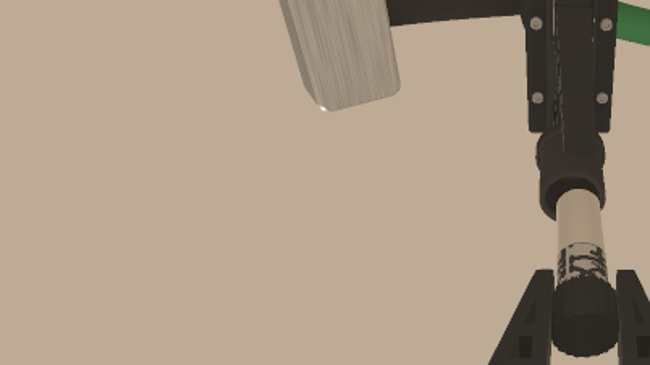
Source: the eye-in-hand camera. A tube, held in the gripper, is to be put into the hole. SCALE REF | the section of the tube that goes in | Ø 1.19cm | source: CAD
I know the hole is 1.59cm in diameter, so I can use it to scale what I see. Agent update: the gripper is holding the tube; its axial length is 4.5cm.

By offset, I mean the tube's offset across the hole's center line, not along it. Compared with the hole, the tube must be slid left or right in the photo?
Left

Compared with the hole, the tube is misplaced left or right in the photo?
Right

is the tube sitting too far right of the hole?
yes

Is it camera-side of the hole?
Yes.
